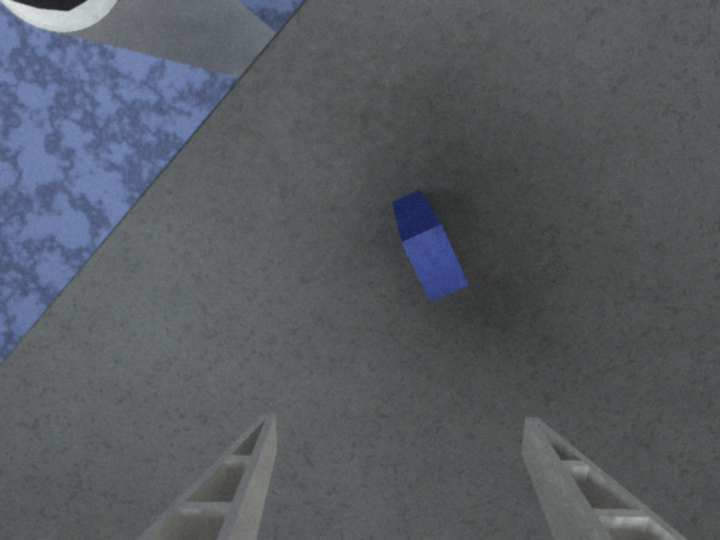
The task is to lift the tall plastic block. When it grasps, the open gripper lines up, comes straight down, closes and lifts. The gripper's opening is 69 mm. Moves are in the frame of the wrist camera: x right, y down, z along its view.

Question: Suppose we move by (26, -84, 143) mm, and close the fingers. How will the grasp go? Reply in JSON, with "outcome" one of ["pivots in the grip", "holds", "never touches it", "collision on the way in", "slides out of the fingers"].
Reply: {"outcome": "slides out of the fingers"}
